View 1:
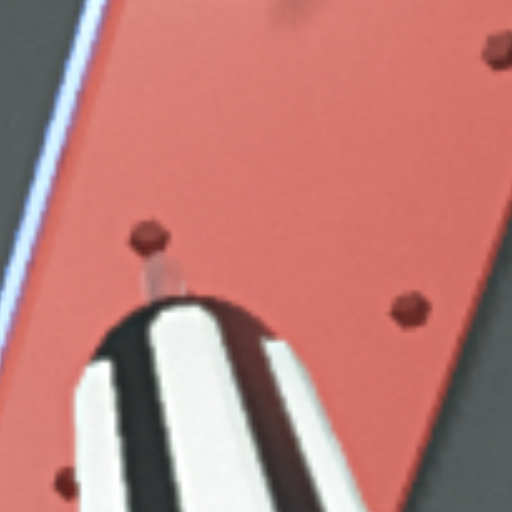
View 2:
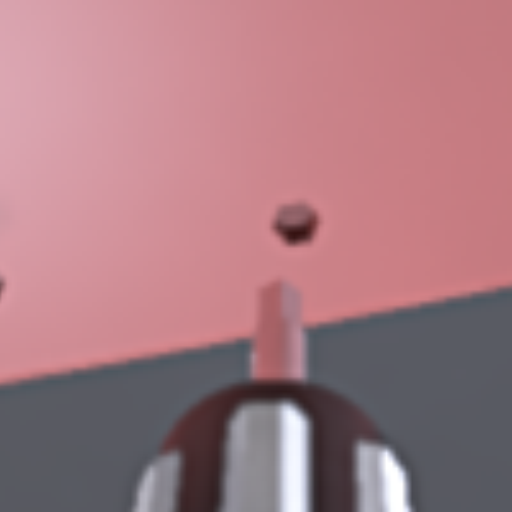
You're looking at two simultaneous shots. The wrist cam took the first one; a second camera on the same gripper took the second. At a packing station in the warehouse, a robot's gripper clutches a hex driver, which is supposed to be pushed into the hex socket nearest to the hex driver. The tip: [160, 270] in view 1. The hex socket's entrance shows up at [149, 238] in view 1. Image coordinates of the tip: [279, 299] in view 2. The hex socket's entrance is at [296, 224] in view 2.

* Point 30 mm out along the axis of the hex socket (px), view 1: [156, 328]

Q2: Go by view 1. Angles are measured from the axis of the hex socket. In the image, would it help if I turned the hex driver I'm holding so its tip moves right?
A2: Yes

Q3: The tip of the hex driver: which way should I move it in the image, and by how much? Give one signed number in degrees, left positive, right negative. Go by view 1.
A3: -2°

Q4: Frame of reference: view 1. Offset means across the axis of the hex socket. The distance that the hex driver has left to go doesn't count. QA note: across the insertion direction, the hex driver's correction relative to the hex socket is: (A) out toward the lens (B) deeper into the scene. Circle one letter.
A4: B

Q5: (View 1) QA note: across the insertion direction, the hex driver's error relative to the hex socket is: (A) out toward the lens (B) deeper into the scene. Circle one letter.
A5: A
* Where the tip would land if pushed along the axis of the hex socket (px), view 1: [155, 216]
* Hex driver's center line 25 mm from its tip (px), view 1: [176, 343]
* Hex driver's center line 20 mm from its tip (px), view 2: [277, 383]

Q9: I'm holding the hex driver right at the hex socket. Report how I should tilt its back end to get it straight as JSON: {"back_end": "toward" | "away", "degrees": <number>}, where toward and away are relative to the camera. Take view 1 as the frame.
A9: {"back_end": "away", "degrees": 3}
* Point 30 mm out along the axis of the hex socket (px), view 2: [317, 332]
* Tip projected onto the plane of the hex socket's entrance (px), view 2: [268, 230]

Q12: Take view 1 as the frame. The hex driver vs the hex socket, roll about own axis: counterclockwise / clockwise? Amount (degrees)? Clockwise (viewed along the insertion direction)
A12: Can't tell exactly from this view: somewhere between 4 deg counterclockwise and 33 deg counterclockwise. A closer look or another angle would help.

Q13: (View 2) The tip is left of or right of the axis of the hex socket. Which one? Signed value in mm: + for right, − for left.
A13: -3.3

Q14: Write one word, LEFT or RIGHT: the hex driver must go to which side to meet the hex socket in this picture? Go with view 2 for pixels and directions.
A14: RIGHT
